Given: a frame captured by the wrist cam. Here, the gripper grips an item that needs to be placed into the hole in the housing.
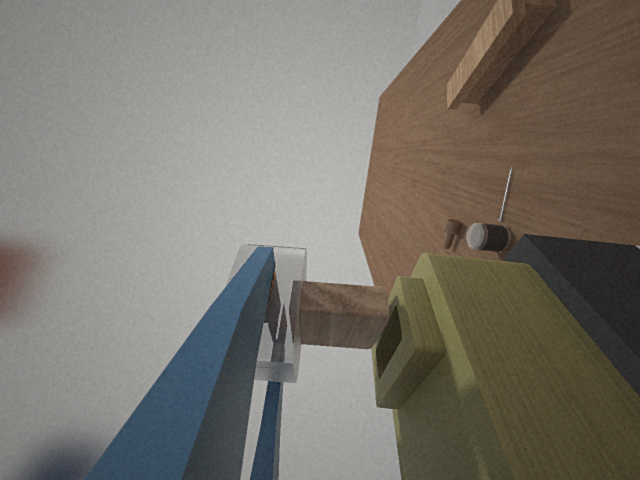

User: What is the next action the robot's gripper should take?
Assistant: Twist the item 9° counterclockwise, as seen from its tail end. Move the item 7.4 mm down in the image and 1.6 mm toward the camera. Then push it straight in.
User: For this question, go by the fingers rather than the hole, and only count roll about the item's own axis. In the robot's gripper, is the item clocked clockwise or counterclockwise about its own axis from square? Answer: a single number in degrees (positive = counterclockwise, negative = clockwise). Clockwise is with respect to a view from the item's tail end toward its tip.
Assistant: -9
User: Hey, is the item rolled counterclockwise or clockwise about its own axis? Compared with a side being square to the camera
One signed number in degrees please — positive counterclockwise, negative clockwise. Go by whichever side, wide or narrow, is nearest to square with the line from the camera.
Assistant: +24
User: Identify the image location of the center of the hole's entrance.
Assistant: (386, 344)
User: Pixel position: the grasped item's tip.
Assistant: (378, 320)
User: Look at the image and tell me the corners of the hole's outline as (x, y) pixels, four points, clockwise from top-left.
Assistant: (396, 303), (402, 337), (378, 381), (375, 349)
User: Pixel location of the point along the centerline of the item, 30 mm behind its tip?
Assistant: (293, 314)
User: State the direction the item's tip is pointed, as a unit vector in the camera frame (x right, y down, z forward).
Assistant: [1.00, 0.07, -0.01]
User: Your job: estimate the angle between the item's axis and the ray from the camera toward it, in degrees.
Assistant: 77°
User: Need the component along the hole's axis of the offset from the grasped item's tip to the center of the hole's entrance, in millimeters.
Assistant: 2.8 mm
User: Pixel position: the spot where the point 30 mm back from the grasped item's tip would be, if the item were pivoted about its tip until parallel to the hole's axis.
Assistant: (294, 311)
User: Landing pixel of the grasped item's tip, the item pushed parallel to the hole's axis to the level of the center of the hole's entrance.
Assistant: (385, 321)
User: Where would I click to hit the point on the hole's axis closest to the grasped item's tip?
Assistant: (378, 343)
